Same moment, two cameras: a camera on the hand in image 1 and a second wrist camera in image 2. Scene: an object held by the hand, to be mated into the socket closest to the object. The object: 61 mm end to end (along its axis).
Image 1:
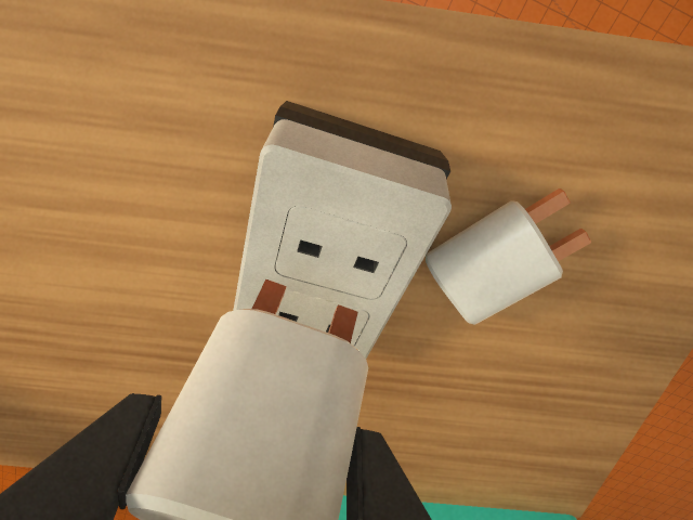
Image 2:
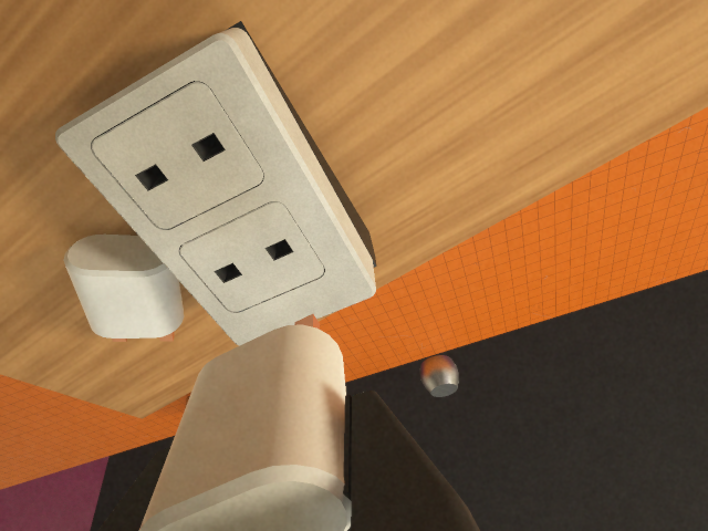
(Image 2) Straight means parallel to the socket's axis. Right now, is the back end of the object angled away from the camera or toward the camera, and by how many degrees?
Toward the camera, 8 degrees
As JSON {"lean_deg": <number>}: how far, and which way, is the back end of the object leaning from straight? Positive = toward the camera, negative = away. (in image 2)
{"lean_deg": 8}
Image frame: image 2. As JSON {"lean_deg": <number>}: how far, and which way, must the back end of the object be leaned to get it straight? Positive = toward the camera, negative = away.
{"lean_deg": -8}
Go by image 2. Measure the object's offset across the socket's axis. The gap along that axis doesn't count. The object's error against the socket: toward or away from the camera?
Away
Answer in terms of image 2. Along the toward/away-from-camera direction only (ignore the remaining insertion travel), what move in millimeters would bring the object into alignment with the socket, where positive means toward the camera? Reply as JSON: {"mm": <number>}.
{"mm": 2}
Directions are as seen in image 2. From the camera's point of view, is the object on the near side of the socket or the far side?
The far side.
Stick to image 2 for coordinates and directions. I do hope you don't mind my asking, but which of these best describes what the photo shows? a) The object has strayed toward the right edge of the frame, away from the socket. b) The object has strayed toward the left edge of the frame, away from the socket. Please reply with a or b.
a
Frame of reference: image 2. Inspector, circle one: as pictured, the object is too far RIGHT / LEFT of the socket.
Right
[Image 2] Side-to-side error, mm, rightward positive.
13 mm
